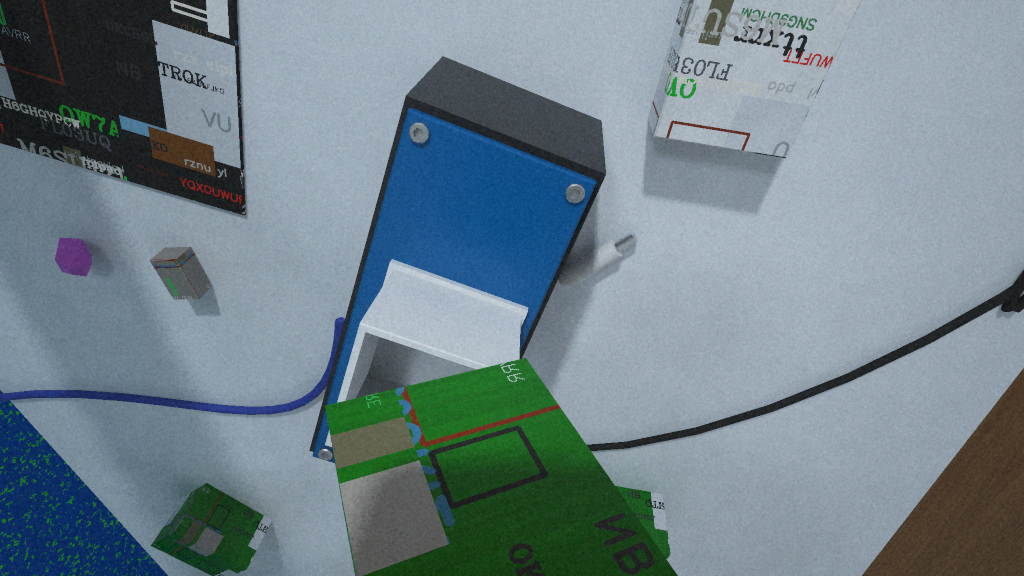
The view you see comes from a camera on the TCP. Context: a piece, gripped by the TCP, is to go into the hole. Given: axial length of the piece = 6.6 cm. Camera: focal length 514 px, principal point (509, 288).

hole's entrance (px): (417, 412)
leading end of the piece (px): (434, 450)
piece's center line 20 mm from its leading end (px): (463, 524)
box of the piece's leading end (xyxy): [324, 357, 525, 537]
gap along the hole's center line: 35 mm
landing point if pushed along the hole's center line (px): (454, 366)
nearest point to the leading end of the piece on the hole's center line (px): (388, 503)
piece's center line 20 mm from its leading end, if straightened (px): (416, 522)

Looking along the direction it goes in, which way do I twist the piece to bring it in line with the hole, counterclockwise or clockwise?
Twist it 18° clockwise.

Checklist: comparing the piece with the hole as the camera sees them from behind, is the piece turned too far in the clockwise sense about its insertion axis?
No

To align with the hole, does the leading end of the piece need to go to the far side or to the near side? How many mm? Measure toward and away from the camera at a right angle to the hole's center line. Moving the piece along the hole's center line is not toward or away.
20 mm to the far side

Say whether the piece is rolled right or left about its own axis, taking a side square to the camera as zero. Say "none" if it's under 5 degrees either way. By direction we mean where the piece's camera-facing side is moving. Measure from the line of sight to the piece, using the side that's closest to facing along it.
right

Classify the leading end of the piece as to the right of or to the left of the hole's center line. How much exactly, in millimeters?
7 mm right

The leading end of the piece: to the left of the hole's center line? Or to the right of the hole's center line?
right

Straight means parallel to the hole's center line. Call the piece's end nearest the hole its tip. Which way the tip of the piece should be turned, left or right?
It should be turned to the right.

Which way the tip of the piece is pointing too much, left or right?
It points too much to the left.
